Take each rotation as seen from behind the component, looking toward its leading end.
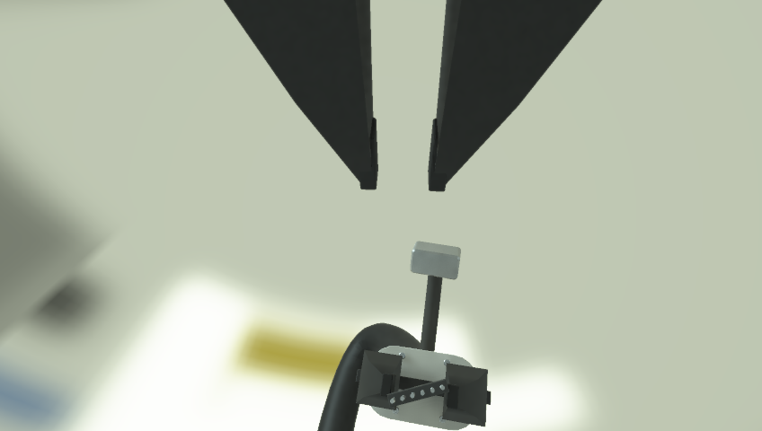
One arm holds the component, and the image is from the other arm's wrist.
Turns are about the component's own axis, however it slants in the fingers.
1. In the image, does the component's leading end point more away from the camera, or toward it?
Toward
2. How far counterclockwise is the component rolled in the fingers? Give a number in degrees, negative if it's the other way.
-22.4
